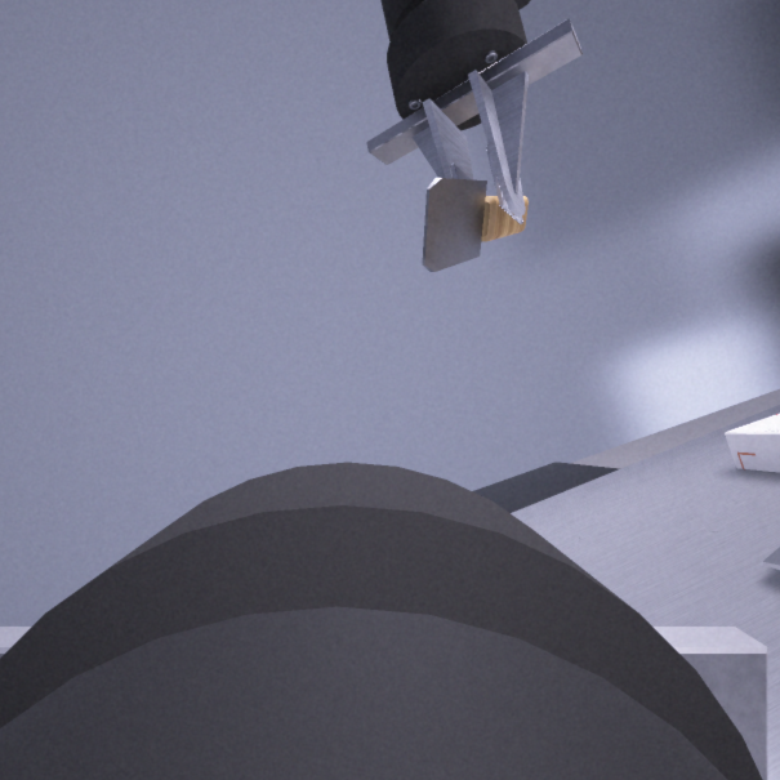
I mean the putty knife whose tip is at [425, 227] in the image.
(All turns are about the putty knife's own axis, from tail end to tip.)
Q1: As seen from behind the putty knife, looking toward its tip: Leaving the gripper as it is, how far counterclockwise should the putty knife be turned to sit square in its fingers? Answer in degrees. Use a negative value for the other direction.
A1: -26
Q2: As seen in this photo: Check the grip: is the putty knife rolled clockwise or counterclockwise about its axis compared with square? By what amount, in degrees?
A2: Clockwise, 26°
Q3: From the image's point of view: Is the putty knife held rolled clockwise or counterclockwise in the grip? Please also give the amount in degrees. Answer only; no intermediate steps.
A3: Clockwise, 26°
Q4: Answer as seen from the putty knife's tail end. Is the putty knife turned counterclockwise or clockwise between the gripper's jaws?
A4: Counterclockwise
